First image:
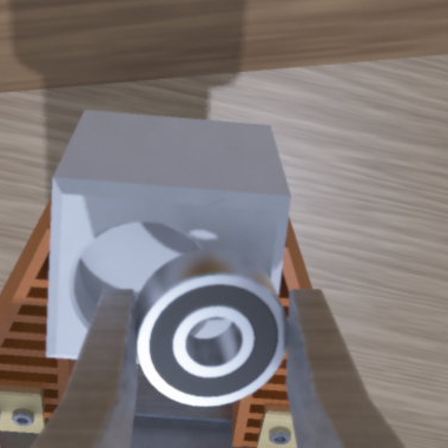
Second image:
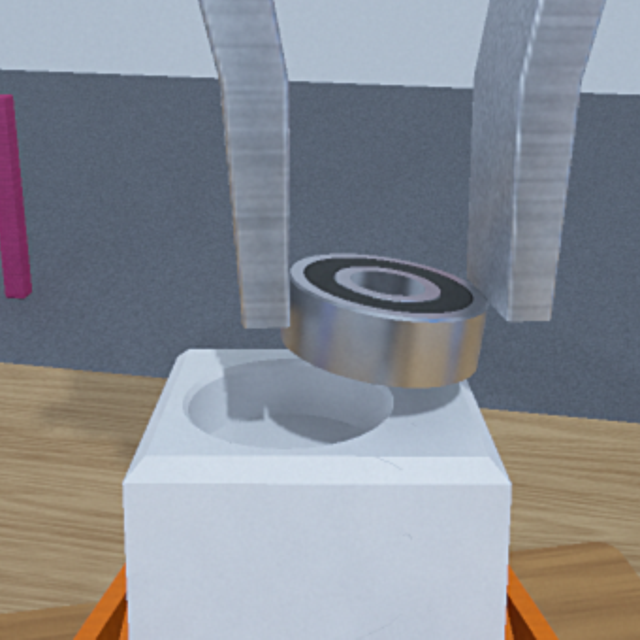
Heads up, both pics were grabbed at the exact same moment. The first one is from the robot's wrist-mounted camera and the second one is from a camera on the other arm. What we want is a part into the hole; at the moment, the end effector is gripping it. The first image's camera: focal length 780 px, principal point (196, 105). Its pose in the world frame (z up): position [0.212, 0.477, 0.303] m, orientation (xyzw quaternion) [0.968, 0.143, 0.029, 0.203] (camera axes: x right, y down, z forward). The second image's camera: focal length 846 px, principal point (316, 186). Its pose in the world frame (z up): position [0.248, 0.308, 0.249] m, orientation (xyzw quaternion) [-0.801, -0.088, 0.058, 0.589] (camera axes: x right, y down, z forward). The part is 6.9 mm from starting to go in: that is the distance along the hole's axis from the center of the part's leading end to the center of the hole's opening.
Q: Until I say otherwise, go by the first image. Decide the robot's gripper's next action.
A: Tilt the part's back end 7.6° left, pivoting on its leading end. Move the part 11 mm left. Then push it straight in.
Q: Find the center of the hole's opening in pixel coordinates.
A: (143, 288)
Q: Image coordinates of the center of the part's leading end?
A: (206, 314)
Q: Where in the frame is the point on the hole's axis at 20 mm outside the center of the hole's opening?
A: (134, 358)
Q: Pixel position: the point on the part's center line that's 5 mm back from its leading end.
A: (211, 332)
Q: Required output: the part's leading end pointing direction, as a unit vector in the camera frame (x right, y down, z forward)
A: [-0.13, -0.30, 0.94]
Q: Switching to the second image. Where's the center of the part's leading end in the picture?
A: (378, 344)
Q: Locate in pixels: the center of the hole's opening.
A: (288, 398)
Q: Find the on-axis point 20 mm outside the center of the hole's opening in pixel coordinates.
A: (288, 237)
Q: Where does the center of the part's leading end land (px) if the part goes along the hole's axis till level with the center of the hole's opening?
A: (377, 398)
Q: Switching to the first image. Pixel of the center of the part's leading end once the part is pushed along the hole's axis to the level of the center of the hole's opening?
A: (206, 292)
